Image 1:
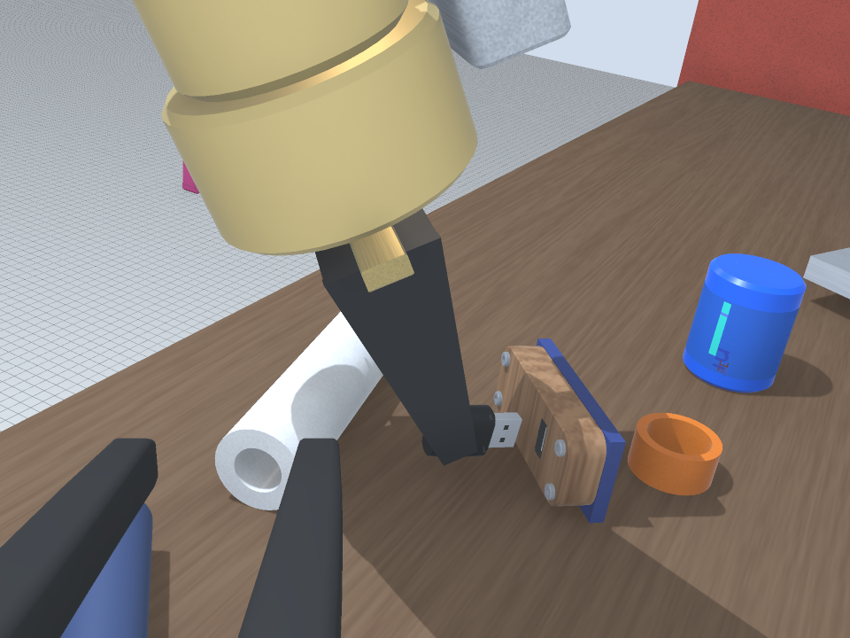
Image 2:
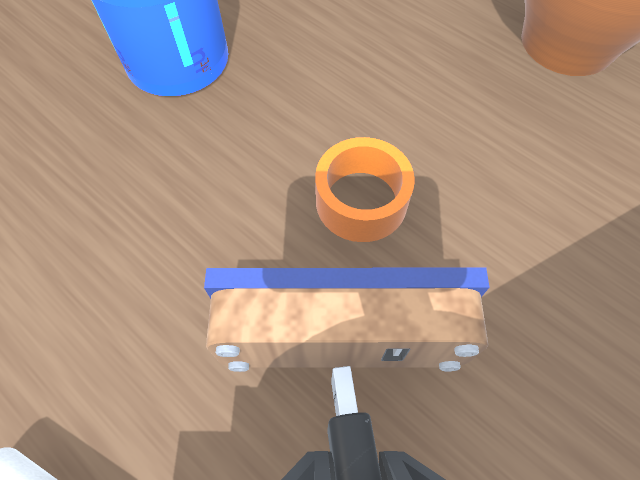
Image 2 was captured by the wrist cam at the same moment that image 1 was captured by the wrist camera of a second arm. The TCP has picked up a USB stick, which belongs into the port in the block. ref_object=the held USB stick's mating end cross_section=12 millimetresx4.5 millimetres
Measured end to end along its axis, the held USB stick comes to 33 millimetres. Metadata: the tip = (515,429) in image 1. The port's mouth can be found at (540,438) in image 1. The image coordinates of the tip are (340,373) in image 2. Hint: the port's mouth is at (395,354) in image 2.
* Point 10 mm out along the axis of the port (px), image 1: (513,439)
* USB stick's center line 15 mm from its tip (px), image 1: (478,430)
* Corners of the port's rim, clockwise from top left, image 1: (541,418), (547,427), (540,458), (534,449)
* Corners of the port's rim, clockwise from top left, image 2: (387,348), (409,348), (401,360), (381,360)
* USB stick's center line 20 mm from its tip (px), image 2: (353,456)
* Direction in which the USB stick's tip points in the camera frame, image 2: [-0.13, -0.84, 0.52]
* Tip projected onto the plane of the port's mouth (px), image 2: (340,360)
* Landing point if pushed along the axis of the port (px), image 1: (524,429)

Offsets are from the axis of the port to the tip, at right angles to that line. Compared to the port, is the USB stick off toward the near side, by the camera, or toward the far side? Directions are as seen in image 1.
Toward the far side, 14.5 mm.

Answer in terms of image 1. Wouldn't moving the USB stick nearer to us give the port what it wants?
Yes

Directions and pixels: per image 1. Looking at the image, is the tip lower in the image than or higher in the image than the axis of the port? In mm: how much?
Higher, 3.2 mm

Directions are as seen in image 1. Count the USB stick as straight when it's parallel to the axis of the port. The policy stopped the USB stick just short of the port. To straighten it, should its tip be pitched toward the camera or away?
Its tip should be pitched toward the camera.

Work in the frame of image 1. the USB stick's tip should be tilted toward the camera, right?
yes
